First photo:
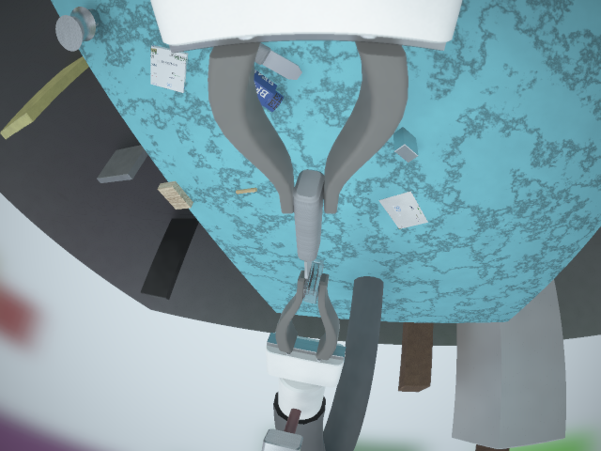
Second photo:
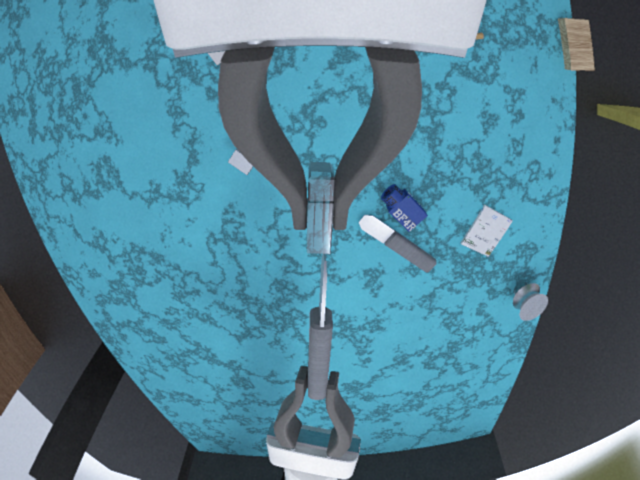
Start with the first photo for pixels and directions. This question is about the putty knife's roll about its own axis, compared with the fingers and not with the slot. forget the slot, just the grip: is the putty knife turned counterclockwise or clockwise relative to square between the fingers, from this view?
clockwise

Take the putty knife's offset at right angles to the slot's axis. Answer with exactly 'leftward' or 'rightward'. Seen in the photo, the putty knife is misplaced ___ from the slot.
leftward

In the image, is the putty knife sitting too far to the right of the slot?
No

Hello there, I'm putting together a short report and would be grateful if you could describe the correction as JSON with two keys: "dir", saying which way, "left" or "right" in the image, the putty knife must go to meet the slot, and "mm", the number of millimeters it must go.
{"dir": "right", "mm": 4}
